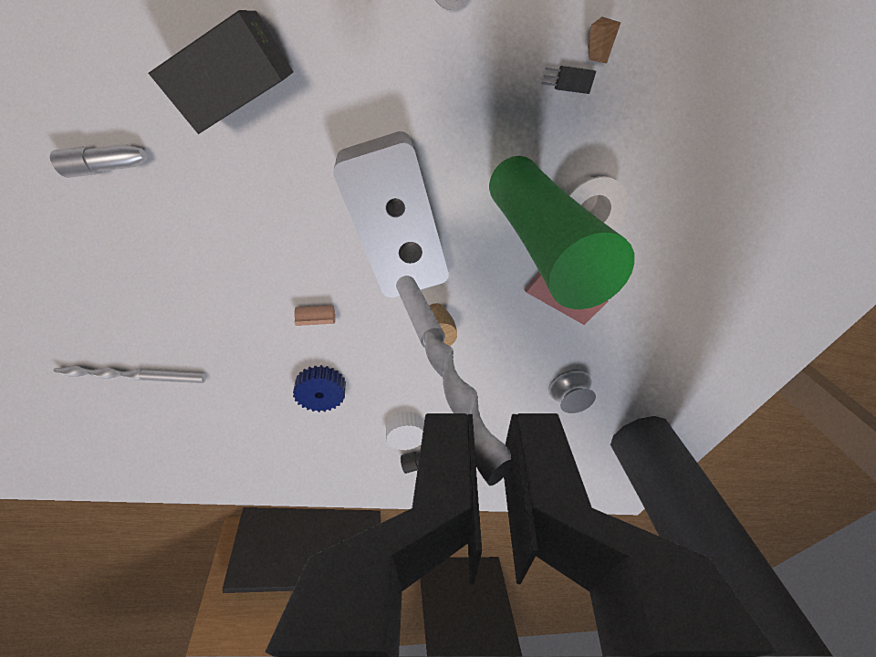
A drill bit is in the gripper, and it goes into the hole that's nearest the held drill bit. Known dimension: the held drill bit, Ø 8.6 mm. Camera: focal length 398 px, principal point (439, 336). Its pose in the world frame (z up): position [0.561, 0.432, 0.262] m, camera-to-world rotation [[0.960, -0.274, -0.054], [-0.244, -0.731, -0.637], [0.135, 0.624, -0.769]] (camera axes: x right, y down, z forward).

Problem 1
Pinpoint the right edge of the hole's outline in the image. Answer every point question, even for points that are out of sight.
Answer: (404, 207)
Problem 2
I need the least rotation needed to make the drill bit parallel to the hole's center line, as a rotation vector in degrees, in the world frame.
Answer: [4, -10, 0]
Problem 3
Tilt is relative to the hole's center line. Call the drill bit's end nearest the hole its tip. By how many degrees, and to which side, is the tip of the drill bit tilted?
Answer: 9° to the left
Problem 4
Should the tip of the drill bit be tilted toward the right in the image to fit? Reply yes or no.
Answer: yes
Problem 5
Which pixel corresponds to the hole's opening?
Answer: (395, 208)
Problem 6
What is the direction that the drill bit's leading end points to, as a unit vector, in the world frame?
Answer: [-0.16, -0.07, -0.98]
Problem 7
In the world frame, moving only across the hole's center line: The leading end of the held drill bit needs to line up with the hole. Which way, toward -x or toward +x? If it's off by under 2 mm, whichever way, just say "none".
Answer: none
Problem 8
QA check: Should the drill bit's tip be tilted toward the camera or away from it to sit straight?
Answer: The tip should be tilted 6° toward the camera.
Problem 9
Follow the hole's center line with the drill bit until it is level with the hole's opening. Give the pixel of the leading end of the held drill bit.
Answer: (395, 208)
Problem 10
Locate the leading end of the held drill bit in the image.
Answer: (405, 284)
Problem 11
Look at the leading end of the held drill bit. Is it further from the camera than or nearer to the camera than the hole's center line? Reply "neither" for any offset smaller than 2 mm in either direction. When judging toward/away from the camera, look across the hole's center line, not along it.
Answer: neither
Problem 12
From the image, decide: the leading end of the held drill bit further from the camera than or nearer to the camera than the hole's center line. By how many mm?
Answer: 0.1 mm further
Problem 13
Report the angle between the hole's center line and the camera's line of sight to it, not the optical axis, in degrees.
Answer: 21
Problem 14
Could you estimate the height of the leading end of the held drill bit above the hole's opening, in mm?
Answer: 86.7
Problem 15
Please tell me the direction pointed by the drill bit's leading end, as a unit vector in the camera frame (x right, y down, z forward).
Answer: [-0.27, -0.52, 0.81]
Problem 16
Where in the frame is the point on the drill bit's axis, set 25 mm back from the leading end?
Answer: (419, 311)
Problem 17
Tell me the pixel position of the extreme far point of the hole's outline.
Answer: (396, 216)
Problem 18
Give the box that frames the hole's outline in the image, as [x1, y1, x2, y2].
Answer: [386, 198, 404, 216]
